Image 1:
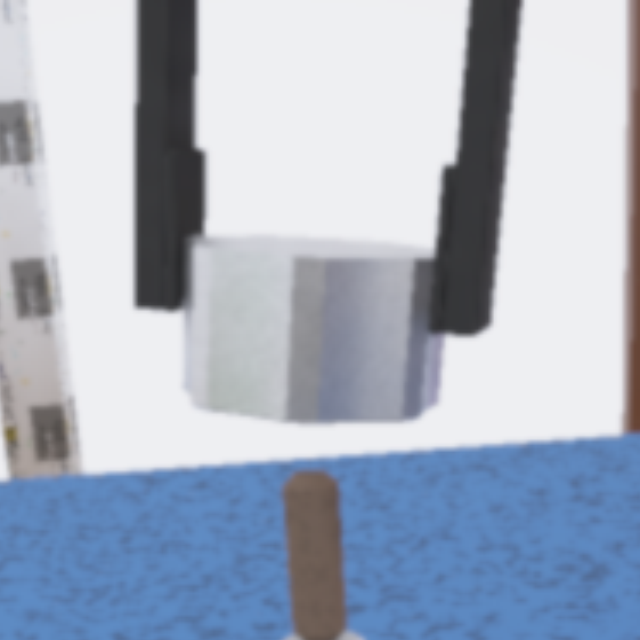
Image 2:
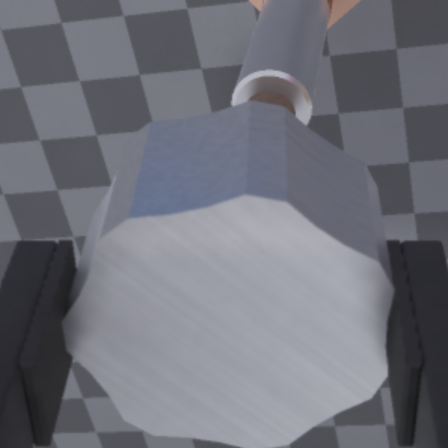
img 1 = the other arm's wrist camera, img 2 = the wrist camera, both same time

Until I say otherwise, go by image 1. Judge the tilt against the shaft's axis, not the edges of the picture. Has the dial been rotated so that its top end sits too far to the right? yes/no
yes
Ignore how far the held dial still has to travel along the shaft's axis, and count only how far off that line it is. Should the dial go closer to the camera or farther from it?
Closer
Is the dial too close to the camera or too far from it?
Too far
